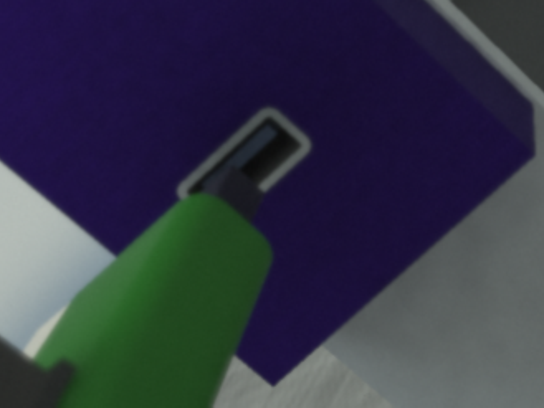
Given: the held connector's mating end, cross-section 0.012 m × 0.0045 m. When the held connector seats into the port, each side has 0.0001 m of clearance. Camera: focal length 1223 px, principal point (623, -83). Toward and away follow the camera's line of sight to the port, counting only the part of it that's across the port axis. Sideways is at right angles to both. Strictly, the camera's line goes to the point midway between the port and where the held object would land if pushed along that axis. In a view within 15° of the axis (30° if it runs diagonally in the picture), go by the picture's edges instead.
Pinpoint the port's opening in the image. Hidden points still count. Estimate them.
(244, 168)
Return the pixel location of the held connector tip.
(207, 215)
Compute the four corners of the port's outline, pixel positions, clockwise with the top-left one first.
(184, 191), (269, 114), (303, 145), (219, 221)
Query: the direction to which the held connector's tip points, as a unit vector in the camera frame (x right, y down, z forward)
[-0.06, -0.26, 0.96]
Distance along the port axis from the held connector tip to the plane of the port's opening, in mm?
5.1 mm
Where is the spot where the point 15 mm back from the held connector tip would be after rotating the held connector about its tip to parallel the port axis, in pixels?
(166, 298)
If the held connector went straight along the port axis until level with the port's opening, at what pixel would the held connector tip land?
(219, 192)
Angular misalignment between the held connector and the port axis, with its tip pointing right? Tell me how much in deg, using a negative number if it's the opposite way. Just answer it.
1.1
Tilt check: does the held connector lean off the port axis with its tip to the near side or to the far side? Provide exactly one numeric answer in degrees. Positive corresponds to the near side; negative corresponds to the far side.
1.1
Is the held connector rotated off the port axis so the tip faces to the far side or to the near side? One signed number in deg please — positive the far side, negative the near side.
-1.1
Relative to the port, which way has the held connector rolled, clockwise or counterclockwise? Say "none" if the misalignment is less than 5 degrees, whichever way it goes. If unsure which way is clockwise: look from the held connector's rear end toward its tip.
none
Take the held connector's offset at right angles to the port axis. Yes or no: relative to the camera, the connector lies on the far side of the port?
Yes
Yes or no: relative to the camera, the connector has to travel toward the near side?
Yes
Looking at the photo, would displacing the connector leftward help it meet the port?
No
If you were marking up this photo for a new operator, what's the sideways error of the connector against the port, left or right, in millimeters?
Left, 1.2 mm
